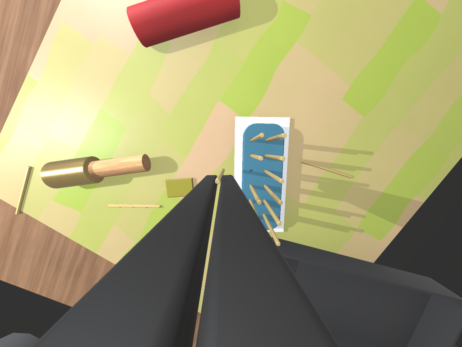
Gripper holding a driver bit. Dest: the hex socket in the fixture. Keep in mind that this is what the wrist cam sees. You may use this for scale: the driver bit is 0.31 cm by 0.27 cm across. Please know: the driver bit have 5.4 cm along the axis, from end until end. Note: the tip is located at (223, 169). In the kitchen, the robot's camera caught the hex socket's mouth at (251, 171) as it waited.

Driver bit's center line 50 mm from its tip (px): (218, 180)
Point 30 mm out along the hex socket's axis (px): (255, 176)
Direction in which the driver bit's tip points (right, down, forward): [0.01, -0.14, 0.99]
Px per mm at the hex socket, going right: 1.1
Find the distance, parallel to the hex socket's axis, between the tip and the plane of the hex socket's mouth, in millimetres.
Unclear when looking along the axis: roughly 4 to 21 mm. A look from the side would settle it.
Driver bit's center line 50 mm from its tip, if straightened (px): (218, 180)
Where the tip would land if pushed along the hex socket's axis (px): (223, 168)
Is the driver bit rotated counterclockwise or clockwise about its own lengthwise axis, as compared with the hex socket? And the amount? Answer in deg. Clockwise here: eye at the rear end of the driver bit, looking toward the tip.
Unclear from this view: somewhere between 55° clockwise and 15° counterclockwise. A closer look or another angle would help.
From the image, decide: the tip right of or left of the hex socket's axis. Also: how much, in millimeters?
Left, 25.1 mm
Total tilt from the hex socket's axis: 0°
